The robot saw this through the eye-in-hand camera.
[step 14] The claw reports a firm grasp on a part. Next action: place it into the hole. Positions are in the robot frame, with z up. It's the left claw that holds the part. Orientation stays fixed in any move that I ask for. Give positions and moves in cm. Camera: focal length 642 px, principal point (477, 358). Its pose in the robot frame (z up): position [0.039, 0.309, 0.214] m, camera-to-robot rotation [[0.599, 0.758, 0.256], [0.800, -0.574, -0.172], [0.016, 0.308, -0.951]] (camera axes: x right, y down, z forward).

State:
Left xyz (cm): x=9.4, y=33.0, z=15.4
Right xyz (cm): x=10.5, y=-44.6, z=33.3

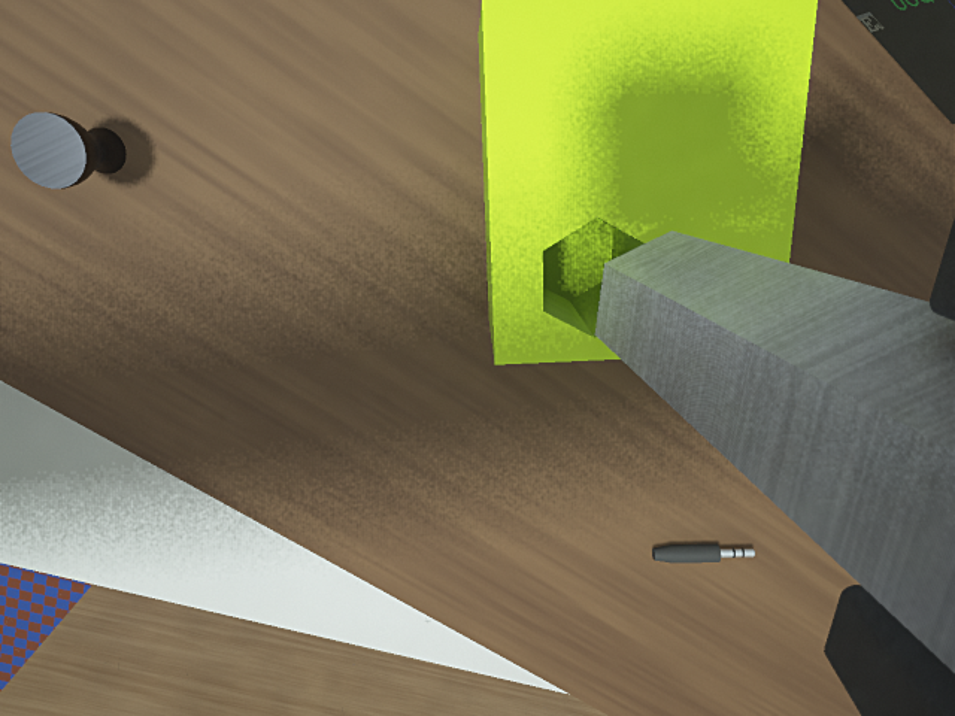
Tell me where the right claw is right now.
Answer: x=10.5, y=-44.6, z=33.3
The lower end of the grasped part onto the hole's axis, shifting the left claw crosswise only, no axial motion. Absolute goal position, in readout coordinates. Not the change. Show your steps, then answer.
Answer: Now at x=9.4, y=33.0, z=15.4
Move by x=-0.5, y=-0.7, z=0.0
x: 9.4 - 0.5 = 8.9
y: 33.0 - 0.7 = 32.3
z: 15.4 + 0.0 = 15.4
So: x=8.9, y=32.3, z=15.4
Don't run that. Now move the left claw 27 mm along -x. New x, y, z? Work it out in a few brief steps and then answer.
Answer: Now at x=9.4, y=33.0, z=15.4
Move by x=-2.7, y=0.0, z=0.0
x: 9.4 - 2.7 = 6.7
y: 33.0 + 0.0 = 33.0
z: 15.4 + 0.0 = 15.4
So: x=6.7, y=33.0, z=15.4
